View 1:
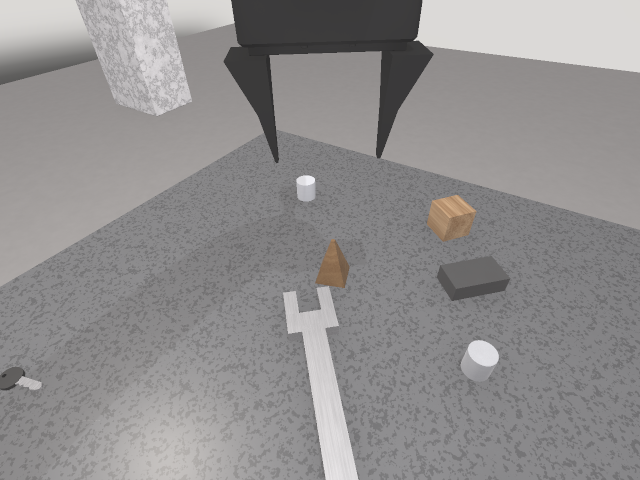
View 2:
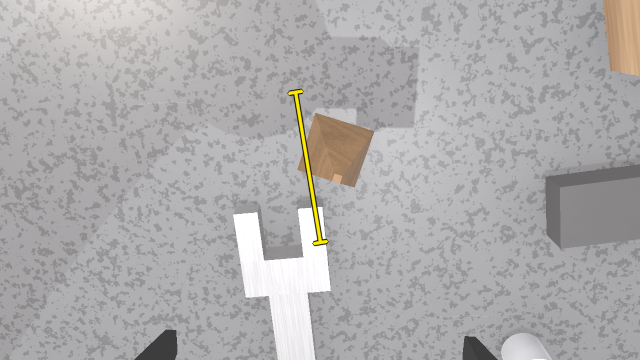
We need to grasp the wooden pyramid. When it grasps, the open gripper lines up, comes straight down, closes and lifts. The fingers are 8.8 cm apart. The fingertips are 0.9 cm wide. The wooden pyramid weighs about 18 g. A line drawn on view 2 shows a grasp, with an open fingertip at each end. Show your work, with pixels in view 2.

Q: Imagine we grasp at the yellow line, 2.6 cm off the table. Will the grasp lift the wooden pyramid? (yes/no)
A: Open fingertips: [295, 92] and [320, 242]
Way in: clear.
The fingers overlap it by 0.8 cm from their tips.
They meet a corner or a slope.
That's too steep for friction to hold.
Answer: no
